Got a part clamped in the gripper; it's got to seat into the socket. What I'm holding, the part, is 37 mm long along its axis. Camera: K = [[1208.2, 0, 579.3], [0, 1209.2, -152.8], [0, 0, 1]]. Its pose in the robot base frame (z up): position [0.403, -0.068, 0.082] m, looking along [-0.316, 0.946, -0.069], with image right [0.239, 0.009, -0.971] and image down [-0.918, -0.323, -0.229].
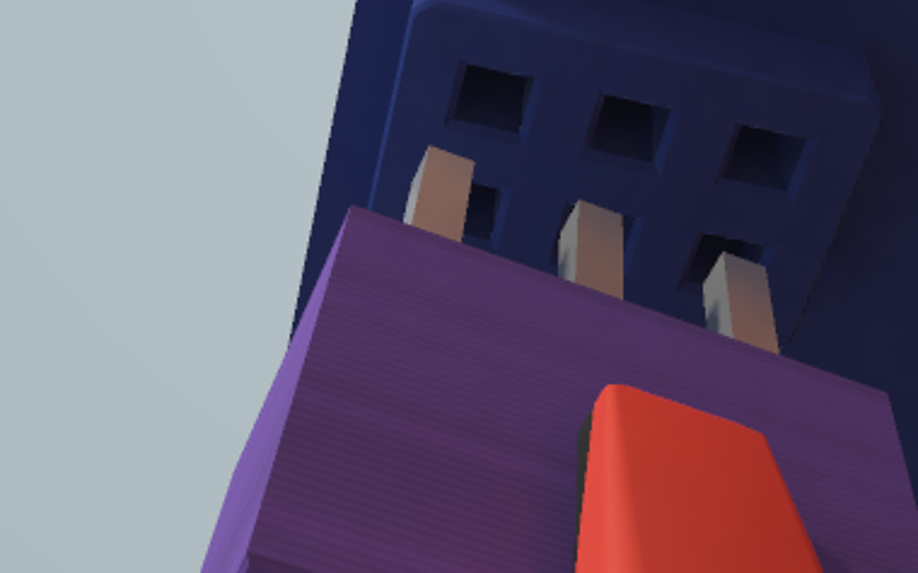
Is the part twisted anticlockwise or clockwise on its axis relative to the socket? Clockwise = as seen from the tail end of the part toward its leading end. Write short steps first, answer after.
Across its leading end, its midline runs from (393, 222) to (721, 337)
Matched to the socket, that would run from (386, 244) to (731, 316)
So it's rolled about 9° clockwise
Final answer: Clockwise
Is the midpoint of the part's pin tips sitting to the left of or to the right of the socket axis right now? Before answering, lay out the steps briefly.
Leading end at (560, 280), socket at (612, 189)
Gap along the axis ≈ 12.1 mm
Pushed straight in, it lands at (566, 180)
Its miss has a component of 46.4 px to the left
Scale that way ≈ 11.49 px/mm
Offset = 46.4 / 11.49 = 4.0 mm
Final answer: Left
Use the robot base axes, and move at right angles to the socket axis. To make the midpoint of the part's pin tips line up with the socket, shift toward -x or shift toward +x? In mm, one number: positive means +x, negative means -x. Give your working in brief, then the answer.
Move to the right ≈ 4.0 mm, along [0.22, -0.02, -0.98]
Move away from the viewer ≈ 0.8 mm, along [-0.97, 0.08, -0.22]
x: 4.0 × 0.22 + 0.8 × -0.97 = 0.1 mm
Final answer: 0.1
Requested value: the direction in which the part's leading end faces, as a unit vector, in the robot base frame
[0.08, 1.00, 0.00]
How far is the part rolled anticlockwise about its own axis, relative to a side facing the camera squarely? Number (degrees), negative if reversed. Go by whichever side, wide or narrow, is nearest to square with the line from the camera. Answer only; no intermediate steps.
-20
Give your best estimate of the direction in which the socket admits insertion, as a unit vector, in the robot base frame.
[0.08, 1.00, 0.00]
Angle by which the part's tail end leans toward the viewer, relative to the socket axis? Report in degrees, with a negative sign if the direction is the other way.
0
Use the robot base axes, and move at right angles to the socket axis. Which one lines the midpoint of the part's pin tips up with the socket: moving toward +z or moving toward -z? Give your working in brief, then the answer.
Move to the right ≈ 4.0 mm, along [0.22, -0.02, -0.98]
Move away from the viewer ≈ 0.8 mm, along [-0.97, 0.08, -0.22]
z: 4.0 × -0.98 + 0.8 × -0.22 = -4.1 mm
Final answer: -z
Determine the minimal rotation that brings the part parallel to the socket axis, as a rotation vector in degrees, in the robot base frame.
[0, 0, 0]
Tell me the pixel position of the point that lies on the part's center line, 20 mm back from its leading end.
(547, 512)
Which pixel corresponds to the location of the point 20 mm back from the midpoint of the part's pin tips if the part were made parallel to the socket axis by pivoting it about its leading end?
(547, 512)
